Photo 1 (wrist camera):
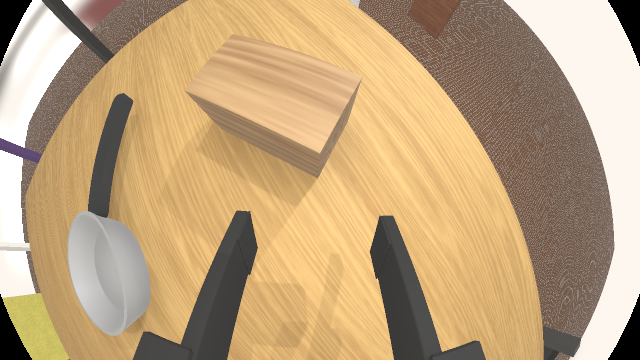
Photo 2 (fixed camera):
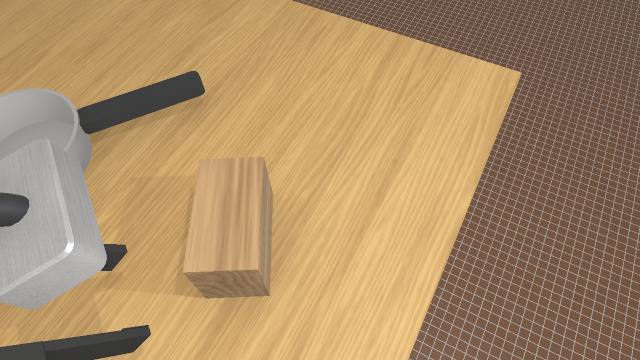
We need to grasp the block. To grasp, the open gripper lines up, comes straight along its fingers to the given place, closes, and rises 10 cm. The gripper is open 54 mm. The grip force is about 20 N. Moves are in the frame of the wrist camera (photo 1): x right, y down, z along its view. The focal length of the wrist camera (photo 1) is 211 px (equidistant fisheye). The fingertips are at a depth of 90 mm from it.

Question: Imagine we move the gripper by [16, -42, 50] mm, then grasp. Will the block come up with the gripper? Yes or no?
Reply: No
